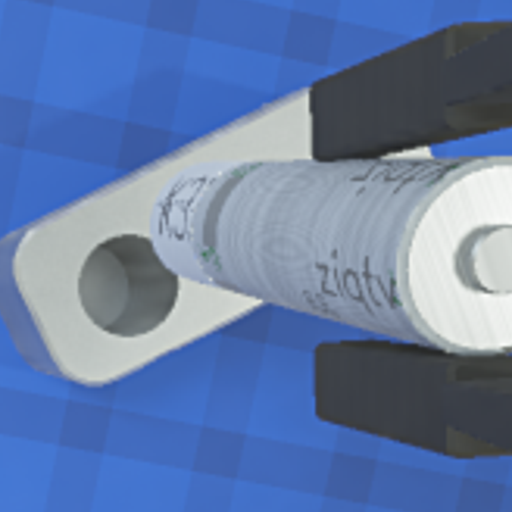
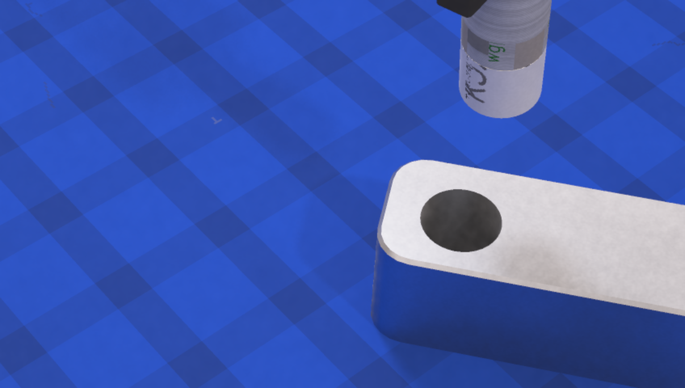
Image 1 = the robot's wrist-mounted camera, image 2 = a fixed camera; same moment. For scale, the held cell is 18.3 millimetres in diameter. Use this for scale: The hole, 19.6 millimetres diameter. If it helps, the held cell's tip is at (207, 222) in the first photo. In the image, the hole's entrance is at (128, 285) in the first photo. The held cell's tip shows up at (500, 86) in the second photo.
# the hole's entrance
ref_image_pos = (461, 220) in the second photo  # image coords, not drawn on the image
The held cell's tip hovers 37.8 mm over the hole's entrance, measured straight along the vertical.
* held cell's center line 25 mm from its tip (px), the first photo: (285, 232)
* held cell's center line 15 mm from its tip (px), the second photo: (503, 42)
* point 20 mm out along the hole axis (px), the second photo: (469, 163)
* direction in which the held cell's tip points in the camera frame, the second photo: [0.04, 0.57, 0.82]
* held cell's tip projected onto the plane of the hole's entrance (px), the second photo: (482, 198)
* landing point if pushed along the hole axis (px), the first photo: (128, 238)

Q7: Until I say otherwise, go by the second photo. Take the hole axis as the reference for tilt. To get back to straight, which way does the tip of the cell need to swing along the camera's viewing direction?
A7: Toward the camera

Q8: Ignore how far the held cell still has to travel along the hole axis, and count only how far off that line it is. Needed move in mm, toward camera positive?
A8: 7.9 mm

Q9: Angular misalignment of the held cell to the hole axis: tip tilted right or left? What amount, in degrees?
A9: 3° right

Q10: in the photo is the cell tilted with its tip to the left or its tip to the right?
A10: right
